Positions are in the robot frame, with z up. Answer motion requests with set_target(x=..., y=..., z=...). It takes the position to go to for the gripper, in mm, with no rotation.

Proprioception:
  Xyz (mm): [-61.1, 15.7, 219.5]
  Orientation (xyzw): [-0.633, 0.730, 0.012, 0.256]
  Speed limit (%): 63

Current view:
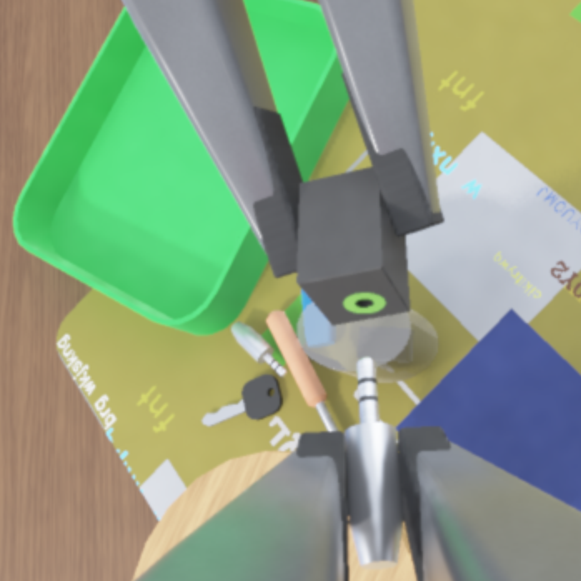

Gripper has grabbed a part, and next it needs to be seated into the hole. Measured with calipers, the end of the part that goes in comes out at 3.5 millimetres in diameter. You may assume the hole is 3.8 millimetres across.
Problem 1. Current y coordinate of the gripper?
15.7 mm
